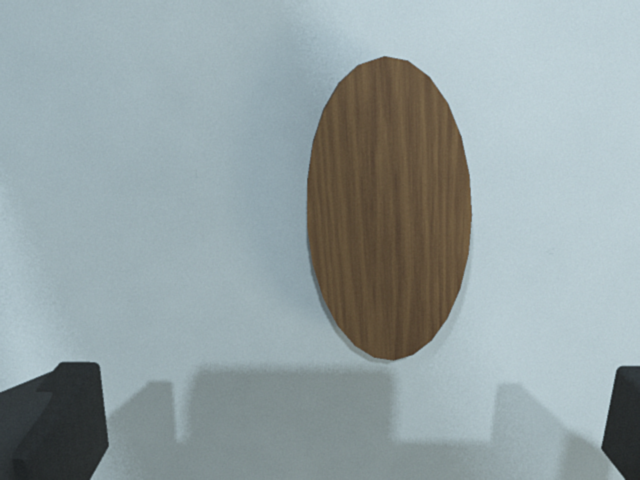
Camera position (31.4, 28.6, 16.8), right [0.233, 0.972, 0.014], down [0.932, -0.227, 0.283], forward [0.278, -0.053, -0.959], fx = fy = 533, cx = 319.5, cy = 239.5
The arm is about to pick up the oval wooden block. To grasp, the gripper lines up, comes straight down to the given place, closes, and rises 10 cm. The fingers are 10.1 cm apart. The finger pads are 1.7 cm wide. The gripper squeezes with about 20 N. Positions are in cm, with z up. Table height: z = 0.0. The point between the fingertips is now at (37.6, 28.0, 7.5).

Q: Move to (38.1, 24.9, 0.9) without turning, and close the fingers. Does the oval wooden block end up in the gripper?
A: No.

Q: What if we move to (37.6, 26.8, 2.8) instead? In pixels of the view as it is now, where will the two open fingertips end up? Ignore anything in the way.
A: (126, 318) and (478, 321)
